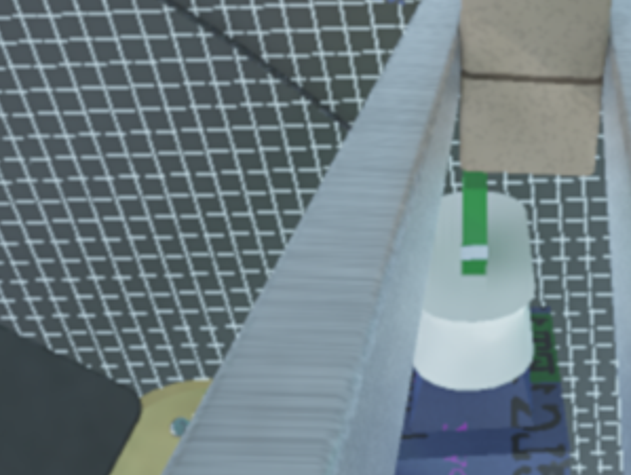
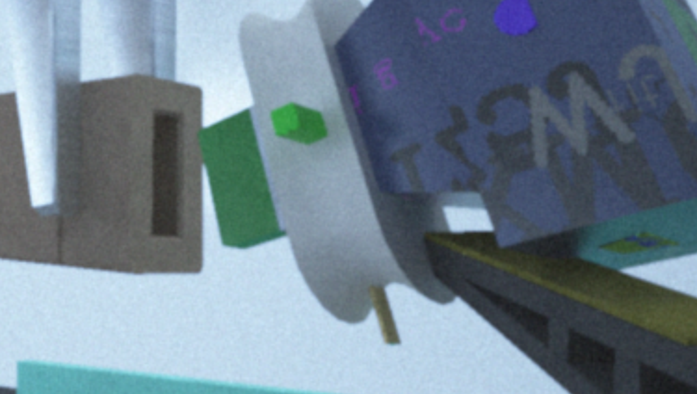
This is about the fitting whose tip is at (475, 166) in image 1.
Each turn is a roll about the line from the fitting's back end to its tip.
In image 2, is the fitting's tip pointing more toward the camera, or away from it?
Away
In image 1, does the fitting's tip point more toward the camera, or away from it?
Toward
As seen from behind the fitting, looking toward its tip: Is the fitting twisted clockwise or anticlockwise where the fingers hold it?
Clockwise
